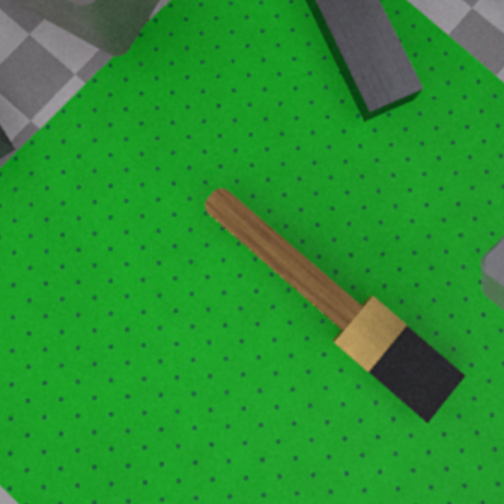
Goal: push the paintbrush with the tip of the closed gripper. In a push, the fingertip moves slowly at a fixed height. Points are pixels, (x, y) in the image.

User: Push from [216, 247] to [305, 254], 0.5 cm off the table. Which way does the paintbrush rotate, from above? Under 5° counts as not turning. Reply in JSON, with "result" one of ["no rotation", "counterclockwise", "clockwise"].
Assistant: {"result": "clockwise"}
